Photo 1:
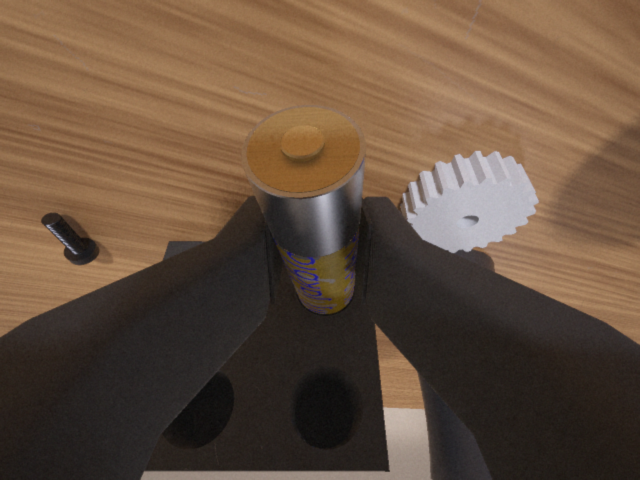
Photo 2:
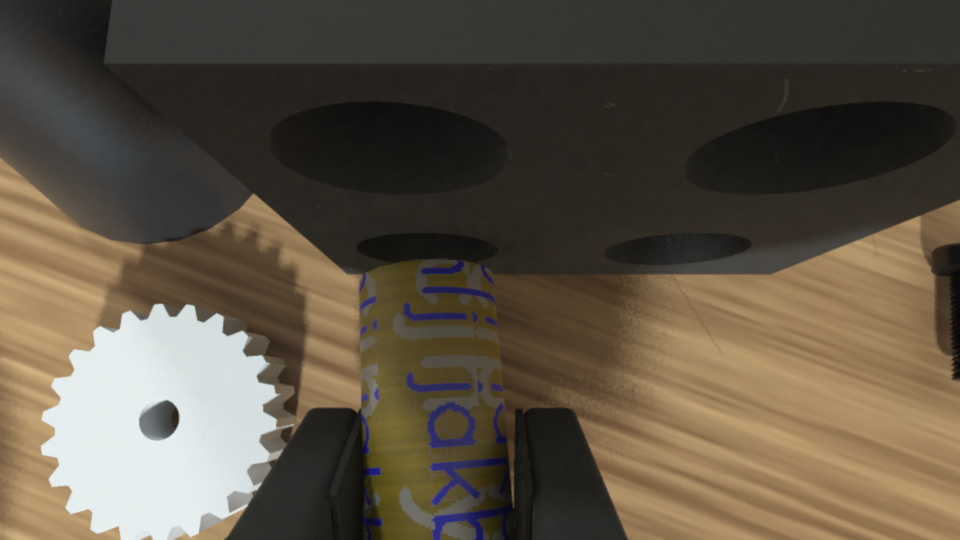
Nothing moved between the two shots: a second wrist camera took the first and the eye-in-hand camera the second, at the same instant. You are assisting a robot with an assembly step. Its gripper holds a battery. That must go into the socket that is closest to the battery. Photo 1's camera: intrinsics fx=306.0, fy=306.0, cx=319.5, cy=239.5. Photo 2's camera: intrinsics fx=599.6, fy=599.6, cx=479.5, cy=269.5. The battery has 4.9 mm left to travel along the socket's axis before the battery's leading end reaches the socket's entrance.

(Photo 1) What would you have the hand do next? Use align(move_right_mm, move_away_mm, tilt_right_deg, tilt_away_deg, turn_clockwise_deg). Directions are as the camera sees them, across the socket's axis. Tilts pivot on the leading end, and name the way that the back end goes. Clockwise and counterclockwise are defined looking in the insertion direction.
align(-0.1, 1.9, 4, 6, 0)
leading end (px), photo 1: (325, 286)
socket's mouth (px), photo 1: (325, 287)
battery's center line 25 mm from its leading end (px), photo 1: (320, 257)
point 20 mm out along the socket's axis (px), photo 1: (326, 261)
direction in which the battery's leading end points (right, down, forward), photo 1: [0.07, 0.47, 0.88]
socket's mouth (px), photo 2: (428, 250)
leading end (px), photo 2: (426, 278)
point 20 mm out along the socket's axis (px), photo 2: (425, 375)
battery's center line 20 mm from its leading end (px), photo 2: (433, 407)
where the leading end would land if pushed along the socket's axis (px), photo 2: (427, 248)
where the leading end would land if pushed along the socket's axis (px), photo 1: (325, 291)

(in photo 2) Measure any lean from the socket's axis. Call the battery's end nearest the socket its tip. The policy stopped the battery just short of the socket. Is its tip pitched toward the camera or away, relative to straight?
Its tip is pitched away from the camera.

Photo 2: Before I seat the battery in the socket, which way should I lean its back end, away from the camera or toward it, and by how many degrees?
Away from the camera, by 6.4 degrees.
